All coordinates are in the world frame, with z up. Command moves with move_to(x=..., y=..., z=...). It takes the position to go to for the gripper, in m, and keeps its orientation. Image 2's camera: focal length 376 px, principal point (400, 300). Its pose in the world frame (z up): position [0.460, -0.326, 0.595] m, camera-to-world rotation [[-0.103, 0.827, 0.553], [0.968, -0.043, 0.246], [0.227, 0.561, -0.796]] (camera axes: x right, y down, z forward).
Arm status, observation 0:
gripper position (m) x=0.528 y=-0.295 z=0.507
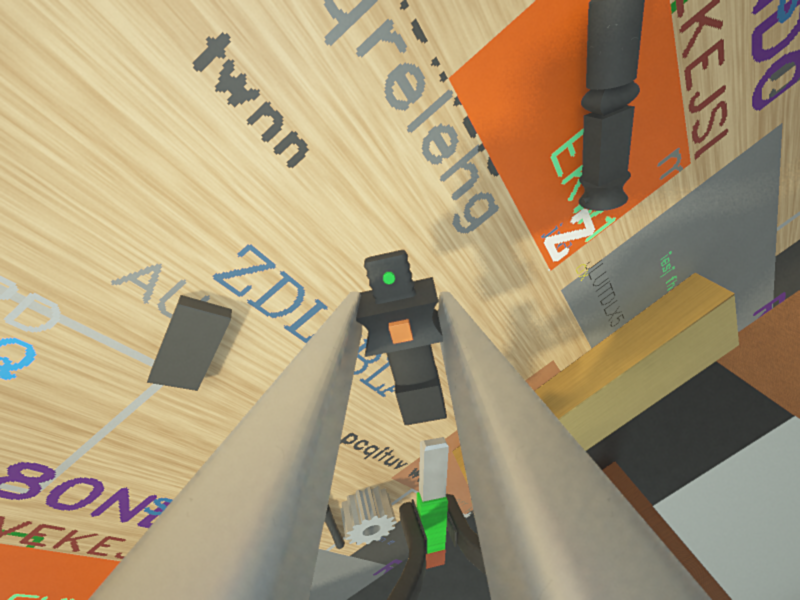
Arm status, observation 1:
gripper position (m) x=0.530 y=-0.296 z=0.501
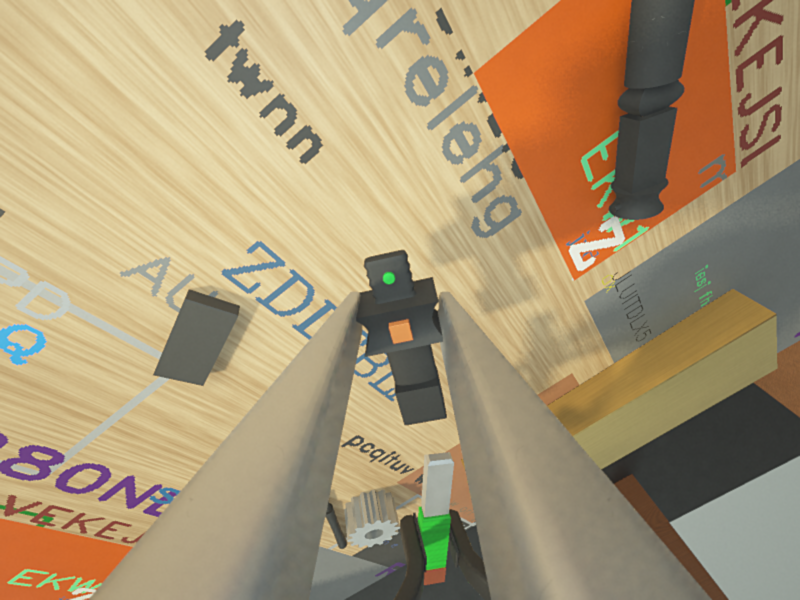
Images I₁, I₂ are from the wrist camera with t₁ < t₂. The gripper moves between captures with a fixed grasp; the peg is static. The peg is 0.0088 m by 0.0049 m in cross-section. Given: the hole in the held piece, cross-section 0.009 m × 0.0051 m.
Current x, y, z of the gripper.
x=0.530 y=-0.296 z=0.501

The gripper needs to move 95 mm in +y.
move_to(x=0.530, y=-0.201, z=0.501)
